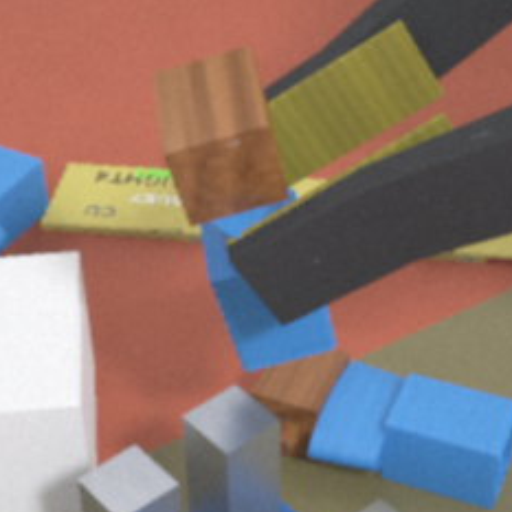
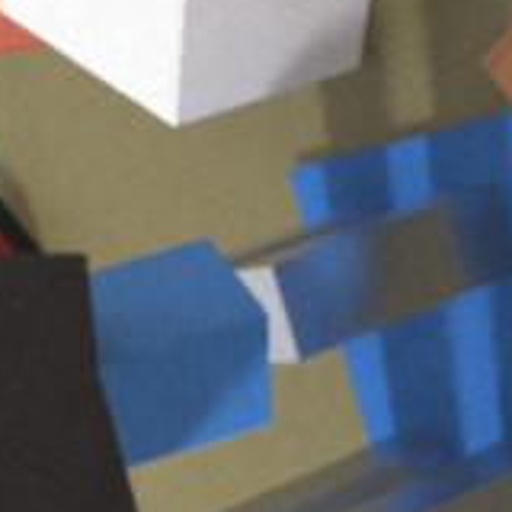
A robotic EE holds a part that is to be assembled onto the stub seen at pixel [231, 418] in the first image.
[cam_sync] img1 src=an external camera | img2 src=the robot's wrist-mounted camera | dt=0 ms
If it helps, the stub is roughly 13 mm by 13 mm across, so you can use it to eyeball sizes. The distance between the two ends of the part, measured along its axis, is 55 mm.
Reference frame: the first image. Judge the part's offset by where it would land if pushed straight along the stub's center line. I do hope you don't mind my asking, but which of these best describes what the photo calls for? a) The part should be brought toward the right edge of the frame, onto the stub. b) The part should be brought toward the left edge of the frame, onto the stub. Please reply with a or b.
b

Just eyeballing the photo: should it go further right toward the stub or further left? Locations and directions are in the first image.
It should go further left.

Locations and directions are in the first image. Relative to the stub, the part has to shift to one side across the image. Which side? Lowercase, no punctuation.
left

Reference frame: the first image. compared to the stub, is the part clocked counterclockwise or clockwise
clockwise

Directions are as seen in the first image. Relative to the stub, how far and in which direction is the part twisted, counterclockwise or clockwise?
It's twisted 34.2° clockwise.

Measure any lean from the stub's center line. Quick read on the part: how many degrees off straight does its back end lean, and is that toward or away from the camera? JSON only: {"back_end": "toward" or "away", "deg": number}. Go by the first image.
{"back_end": "toward", "deg": 8.4}

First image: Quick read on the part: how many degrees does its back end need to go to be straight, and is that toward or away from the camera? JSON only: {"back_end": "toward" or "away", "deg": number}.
{"back_end": "away", "deg": 8.4}

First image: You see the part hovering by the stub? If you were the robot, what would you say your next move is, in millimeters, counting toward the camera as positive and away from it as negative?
+10.8 mm

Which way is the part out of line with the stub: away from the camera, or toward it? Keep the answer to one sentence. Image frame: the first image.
It is out of line away from the camera.

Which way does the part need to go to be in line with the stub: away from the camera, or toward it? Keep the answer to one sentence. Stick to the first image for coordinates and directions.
It needs to go toward the camera.

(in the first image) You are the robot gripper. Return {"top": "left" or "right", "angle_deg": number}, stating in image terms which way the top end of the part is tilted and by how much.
{"top": "left", "angle_deg": 12.4}

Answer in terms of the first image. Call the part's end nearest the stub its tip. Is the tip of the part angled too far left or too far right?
Too far right

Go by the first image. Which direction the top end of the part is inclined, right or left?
It is inclined to the left.
